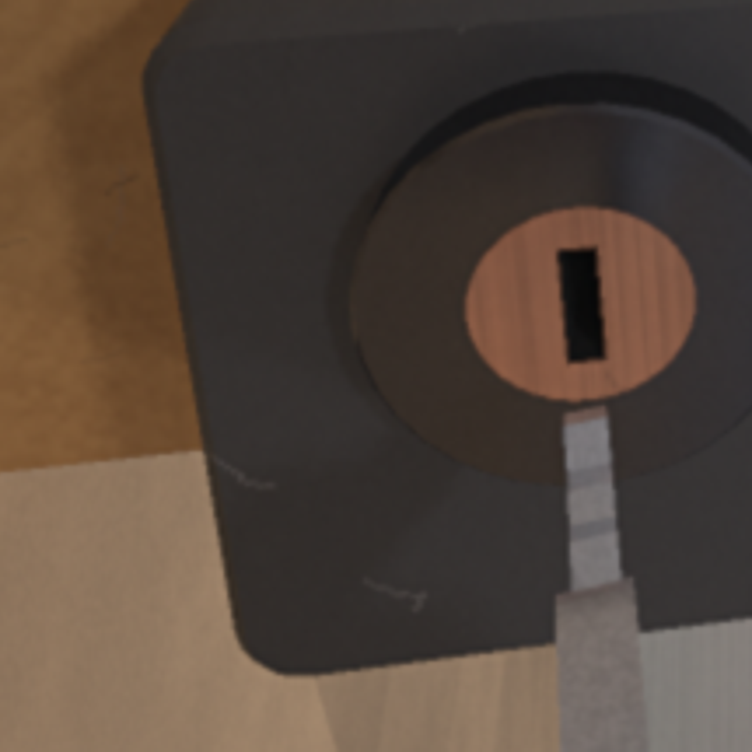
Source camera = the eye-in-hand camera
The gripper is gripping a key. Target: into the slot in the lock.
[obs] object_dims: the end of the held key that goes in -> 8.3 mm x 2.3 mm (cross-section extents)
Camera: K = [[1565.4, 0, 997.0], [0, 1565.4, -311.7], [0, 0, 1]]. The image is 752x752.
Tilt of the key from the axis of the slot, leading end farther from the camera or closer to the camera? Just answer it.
Farther

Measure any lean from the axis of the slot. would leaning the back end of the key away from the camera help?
yes

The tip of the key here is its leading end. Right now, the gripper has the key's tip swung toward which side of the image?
Left

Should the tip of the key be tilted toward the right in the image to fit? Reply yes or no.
yes

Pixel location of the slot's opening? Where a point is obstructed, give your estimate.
(582, 305)

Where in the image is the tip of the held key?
(586, 428)

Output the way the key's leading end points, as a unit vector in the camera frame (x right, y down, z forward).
[-0.29, -0.25, 0.92]

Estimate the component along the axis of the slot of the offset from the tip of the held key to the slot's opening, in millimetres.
11.7 mm

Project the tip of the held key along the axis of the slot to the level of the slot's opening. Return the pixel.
(604, 298)
